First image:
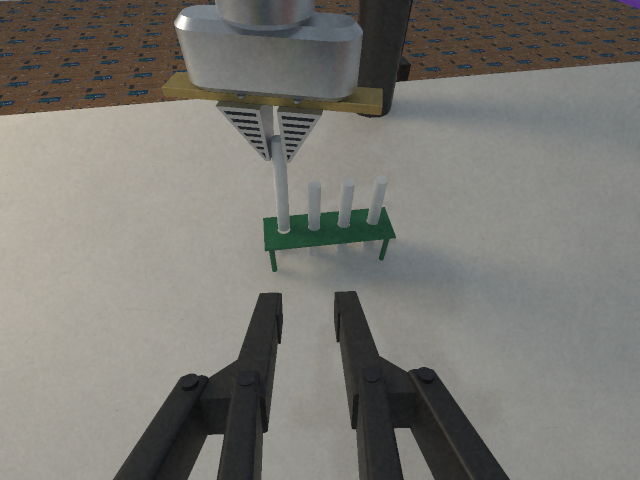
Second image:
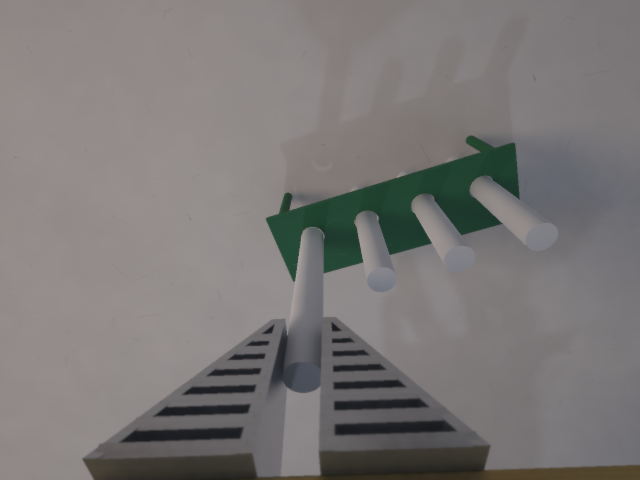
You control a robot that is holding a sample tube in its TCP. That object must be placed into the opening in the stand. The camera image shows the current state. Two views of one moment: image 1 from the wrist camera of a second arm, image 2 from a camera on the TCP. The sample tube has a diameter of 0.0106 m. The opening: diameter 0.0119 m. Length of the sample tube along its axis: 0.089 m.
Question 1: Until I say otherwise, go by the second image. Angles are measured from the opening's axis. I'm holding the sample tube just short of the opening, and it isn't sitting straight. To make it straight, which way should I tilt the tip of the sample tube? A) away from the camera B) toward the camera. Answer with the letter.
B
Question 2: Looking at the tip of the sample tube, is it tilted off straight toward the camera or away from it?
Away
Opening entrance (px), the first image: (283,228)
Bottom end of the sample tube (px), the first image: (284,227)
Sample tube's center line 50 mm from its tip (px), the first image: (280,183)
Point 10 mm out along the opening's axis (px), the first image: (283,221)
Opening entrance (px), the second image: (312,237)
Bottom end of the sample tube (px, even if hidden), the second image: (312,236)
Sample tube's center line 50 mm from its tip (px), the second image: (308,293)
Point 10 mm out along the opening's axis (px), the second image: (311,247)
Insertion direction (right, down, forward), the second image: [-0.01, -0.45, 0.89]
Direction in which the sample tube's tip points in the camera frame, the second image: [-0.01, -0.40, 0.92]
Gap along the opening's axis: 0.4 mm
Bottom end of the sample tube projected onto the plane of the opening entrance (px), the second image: (312,236)
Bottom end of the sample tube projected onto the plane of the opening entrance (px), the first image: (284,228)
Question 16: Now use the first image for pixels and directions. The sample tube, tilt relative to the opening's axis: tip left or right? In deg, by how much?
Left, 1°
